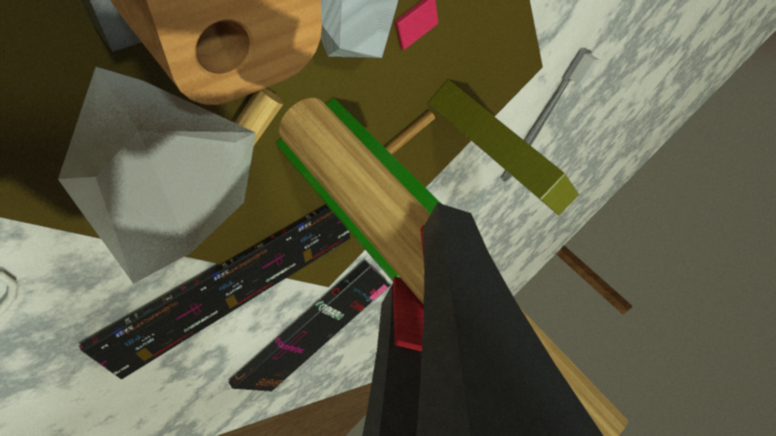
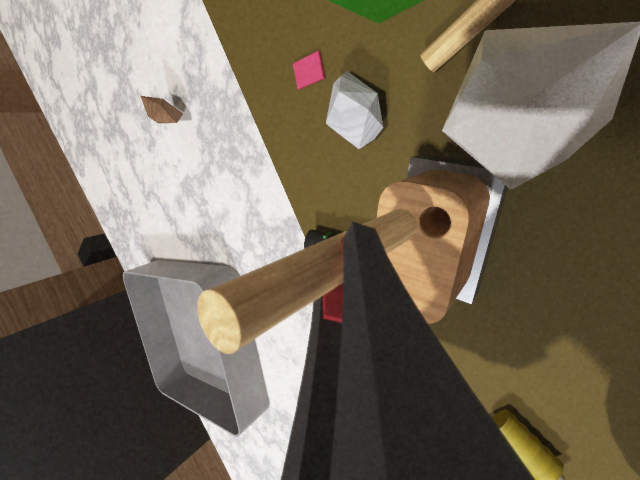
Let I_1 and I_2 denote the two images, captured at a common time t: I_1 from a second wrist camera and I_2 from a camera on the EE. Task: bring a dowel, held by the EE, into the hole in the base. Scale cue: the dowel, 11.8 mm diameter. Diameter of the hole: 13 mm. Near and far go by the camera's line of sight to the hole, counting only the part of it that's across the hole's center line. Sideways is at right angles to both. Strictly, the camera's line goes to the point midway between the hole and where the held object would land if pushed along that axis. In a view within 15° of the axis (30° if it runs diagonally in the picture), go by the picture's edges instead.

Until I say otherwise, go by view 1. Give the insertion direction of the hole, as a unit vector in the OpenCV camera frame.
[-0.61, -0.66, 0.44]
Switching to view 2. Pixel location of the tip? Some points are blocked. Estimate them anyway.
(401, 225)
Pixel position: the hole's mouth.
(434, 222)
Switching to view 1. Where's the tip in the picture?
(303, 121)
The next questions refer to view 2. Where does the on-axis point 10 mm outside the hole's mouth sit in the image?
(425, 228)
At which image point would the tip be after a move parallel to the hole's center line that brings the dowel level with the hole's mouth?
(425, 209)
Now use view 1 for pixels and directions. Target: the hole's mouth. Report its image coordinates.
(225, 49)
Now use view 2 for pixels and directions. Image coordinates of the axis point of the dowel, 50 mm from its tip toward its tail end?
(319, 268)
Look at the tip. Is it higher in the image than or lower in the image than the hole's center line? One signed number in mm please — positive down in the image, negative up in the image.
-4.6
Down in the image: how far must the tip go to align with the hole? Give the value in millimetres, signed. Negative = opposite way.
4.6
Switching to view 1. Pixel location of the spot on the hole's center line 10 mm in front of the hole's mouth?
(246, 73)
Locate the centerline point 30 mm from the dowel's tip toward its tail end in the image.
(389, 216)
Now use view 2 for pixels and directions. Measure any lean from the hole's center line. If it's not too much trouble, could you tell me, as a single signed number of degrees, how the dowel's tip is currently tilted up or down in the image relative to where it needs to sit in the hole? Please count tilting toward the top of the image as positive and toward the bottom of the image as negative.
-2°
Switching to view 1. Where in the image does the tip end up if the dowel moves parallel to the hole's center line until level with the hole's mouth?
(245, 59)
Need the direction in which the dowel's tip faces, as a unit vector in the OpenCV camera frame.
[-0.61, -0.68, 0.40]
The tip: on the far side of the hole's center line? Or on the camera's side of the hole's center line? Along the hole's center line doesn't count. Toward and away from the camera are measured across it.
Far side
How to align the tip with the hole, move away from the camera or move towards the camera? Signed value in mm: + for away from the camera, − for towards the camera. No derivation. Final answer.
-5.8
